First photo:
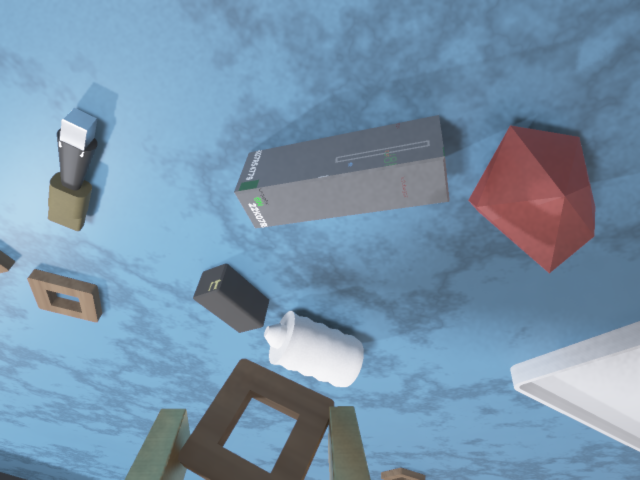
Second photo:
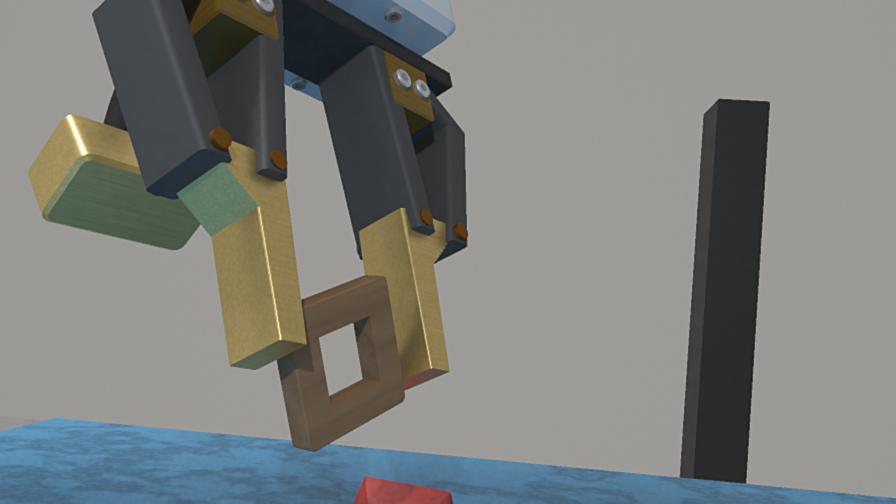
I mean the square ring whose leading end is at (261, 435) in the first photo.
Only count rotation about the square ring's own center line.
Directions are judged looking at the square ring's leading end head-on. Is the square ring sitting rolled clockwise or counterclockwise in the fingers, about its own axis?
Counterclockwise
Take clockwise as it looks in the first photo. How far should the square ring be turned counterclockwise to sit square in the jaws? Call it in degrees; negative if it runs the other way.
27
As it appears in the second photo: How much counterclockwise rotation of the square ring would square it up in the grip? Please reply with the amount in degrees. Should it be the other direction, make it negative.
-27
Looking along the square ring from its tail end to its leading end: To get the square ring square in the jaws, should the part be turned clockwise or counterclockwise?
Counterclockwise
